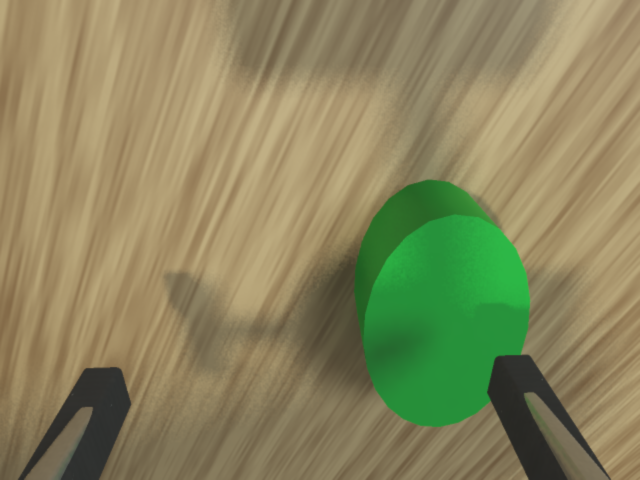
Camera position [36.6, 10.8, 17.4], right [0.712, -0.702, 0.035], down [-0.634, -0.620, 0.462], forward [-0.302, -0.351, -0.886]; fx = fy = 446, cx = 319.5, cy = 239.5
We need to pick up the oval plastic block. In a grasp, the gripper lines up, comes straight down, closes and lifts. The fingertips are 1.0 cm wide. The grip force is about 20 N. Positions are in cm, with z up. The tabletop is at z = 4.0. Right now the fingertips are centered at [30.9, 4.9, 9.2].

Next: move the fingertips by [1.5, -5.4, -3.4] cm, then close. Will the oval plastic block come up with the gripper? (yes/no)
yes
